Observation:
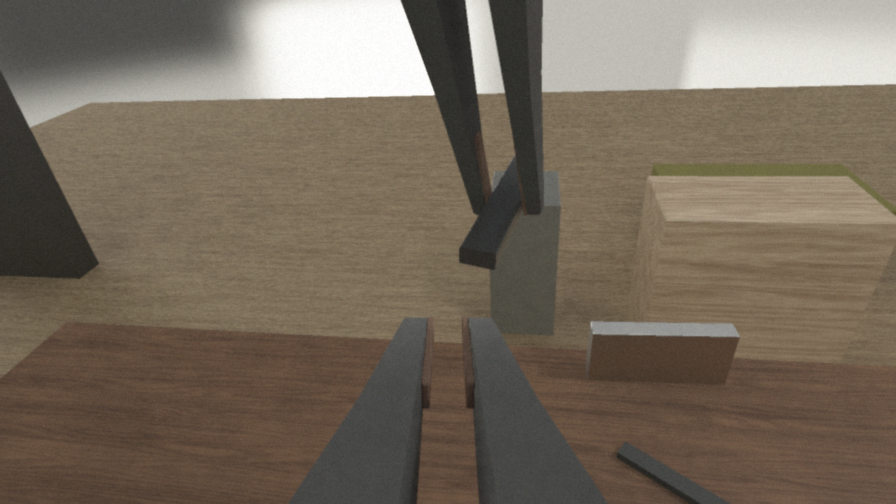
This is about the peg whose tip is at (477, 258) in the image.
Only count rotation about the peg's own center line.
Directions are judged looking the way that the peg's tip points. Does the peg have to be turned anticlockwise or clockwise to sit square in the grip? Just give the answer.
clockwise
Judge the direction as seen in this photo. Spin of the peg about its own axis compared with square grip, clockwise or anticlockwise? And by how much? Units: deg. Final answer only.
12.0° clockwise
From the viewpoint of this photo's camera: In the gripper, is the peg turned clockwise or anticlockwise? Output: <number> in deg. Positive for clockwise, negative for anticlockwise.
12.0
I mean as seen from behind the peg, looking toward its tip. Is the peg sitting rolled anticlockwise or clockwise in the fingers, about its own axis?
anticlockwise
